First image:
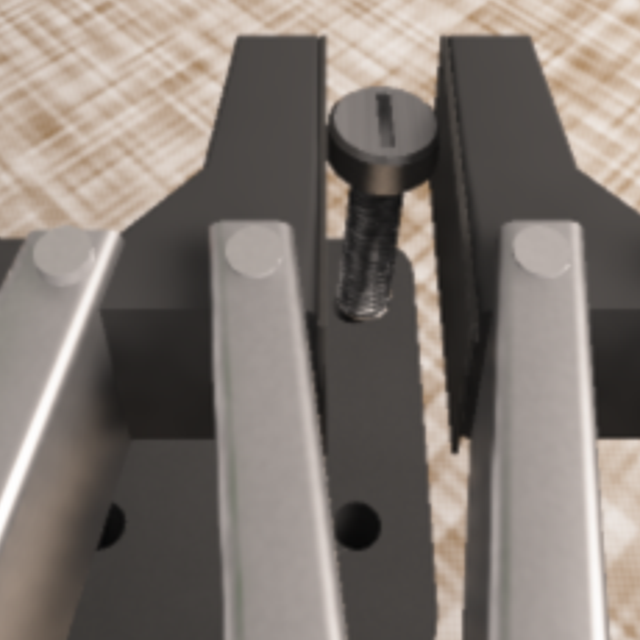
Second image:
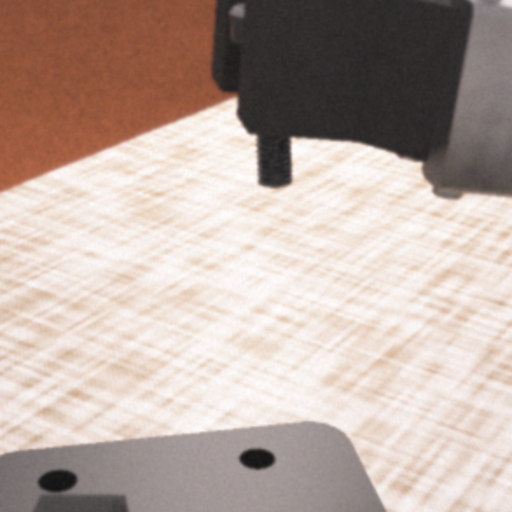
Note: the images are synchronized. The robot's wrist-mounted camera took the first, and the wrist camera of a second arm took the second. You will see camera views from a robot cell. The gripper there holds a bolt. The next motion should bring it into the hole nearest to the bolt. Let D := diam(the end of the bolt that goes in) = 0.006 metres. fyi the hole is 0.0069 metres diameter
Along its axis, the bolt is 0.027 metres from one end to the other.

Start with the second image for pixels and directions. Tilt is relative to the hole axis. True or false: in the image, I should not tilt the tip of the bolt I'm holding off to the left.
False
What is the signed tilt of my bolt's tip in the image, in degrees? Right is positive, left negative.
4°
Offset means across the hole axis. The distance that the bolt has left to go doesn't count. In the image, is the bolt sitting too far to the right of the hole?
Yes
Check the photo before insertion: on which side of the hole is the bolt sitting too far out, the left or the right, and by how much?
The right, 1.2 mm
